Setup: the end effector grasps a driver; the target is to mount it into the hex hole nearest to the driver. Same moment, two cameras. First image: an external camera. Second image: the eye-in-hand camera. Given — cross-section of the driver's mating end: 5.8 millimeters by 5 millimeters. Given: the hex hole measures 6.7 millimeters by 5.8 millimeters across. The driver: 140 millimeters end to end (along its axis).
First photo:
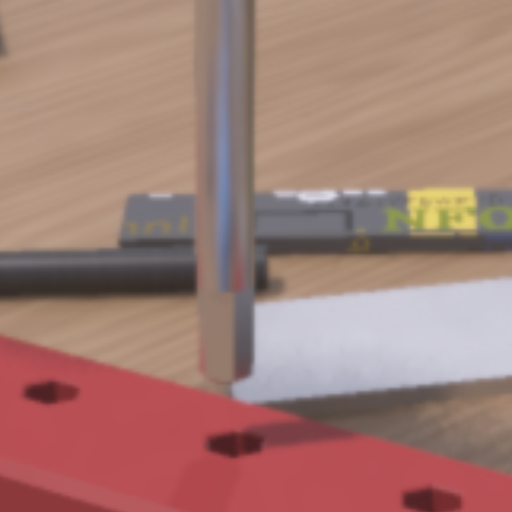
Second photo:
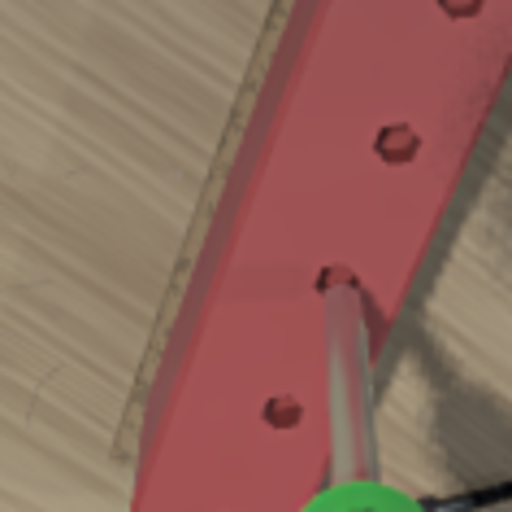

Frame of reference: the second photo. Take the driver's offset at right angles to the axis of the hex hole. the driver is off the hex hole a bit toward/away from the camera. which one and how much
toward, 1.0 mm
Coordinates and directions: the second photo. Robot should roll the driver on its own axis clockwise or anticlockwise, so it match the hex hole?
clockwise
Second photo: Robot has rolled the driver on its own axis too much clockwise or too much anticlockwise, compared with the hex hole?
anticlockwise
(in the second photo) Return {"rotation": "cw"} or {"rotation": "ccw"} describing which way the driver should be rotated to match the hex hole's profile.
{"rotation": "cw"}
